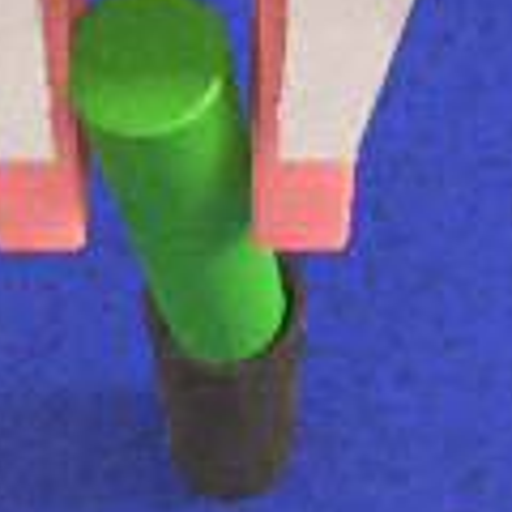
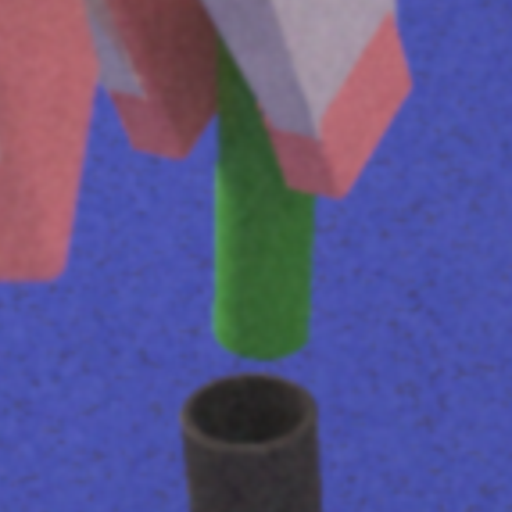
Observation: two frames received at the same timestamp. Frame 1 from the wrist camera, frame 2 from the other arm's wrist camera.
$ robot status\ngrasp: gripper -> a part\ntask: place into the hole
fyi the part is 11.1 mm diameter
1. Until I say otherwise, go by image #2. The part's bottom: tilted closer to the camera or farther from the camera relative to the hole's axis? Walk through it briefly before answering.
If it were straight, the part would be seen about 56° from end-on
It's seen about 54° from end-on
Its top leans 56 - 54 = 2° closer to the camera, so its bottom points farther from the camera
Answer: Farther

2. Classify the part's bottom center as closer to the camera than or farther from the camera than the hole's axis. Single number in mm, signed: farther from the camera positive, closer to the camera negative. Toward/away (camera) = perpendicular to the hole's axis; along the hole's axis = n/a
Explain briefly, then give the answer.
Image #2: bottom at [261, 334], hole at [248, 409]
Image #1: bottom at [224, 307], hole at [224, 296]
Let g be the gap along the axis, d the offset away from image #2's camera, and s the offset to the right in image #2
s ≈ 2.1 mm
In image #2 it looks 8.5 mm out along the axis: 0.81 g + 0.58 d = 8.5
In image #1 it looks -1.1 mm out along the axis: 0.35 g - 0.8 d - 0.48 s = -1.1
Solving: g = 7.9 mm, d = 3.6 mm
Answer: 3.6

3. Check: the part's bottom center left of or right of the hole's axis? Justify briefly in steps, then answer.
Bottom at [261, 334], hole at [248, 409]
Gap along the axis ≈ 8.0 mm
Pushed straight in, it lands at [265, 391]
Its miss has a component of 18.2 px right
Scale that way ≈ 8.58 px/mm
Offset = 18.2 / 8.58 = 2.1 mm
Answer: Right

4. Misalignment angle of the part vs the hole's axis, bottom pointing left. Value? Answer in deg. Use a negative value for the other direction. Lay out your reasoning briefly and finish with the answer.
Bottom at [261, 334]
20 mm back along its center line: [266, 188]
If it were straight, that would be at [251, 184]
The difference has a component of 14.3 px right
At about 9.14 px/mm, that's 14.3 / 9.14 = 1.6 mm
Its top leans asin(1.6 / 20) = 5° that way, so its bottom points left
Answer: 5
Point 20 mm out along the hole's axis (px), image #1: [220, 216]
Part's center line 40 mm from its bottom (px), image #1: [164, 118]
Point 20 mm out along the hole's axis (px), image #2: [237, 264]
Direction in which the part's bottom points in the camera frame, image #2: [-0.12, 0.74, 0.66]
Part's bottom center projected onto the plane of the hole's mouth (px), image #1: [225, 335]

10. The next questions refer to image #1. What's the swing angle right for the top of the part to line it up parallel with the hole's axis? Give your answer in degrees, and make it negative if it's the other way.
5

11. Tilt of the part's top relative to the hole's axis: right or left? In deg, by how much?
Left, 5°
